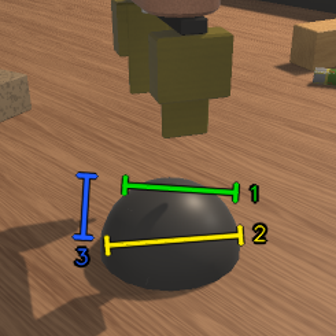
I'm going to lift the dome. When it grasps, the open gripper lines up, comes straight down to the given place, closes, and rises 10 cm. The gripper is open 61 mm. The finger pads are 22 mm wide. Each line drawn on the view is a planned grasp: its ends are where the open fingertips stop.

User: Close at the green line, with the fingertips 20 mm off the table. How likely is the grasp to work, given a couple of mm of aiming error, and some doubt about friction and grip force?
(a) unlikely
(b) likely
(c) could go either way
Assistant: a
